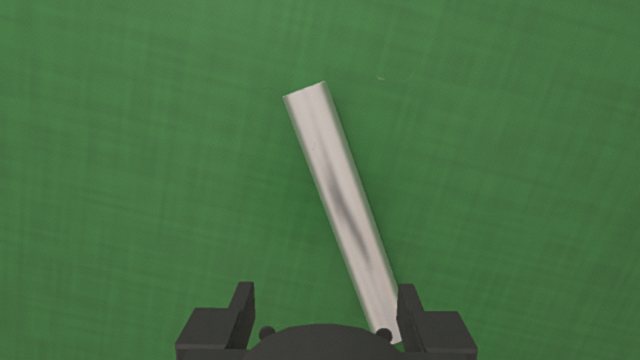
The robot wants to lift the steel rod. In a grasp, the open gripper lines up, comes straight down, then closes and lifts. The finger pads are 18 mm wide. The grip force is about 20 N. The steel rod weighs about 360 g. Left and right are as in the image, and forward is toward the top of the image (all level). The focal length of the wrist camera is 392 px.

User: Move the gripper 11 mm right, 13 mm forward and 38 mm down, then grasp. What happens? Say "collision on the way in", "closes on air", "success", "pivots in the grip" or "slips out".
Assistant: success

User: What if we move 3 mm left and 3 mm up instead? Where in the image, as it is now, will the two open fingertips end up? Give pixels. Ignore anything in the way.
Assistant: (246, 302) and (389, 304)

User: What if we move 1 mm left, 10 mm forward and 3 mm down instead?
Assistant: (254, 273) and (394, 275)
